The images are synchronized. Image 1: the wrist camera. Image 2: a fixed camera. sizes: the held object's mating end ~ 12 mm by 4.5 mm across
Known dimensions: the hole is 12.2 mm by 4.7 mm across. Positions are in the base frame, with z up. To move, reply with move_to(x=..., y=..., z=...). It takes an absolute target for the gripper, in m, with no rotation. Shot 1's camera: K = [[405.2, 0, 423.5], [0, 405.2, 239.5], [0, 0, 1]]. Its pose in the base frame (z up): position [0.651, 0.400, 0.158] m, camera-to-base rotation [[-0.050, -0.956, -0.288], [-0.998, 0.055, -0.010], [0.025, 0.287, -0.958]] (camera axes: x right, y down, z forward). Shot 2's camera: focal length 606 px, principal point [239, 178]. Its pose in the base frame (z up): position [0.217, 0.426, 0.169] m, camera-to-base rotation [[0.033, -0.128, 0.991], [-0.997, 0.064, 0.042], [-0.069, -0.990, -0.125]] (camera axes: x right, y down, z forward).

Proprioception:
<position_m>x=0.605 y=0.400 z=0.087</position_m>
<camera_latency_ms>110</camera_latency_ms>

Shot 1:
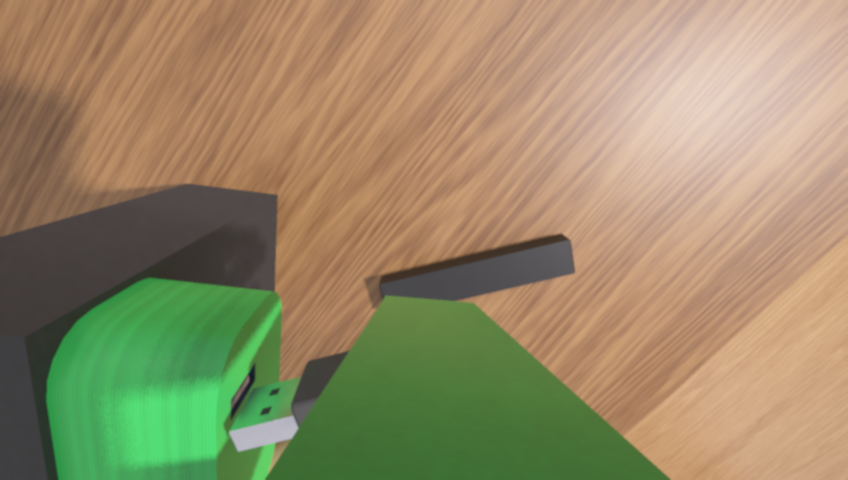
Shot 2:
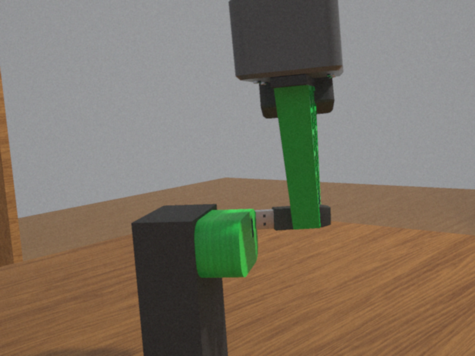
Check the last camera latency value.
110 ms
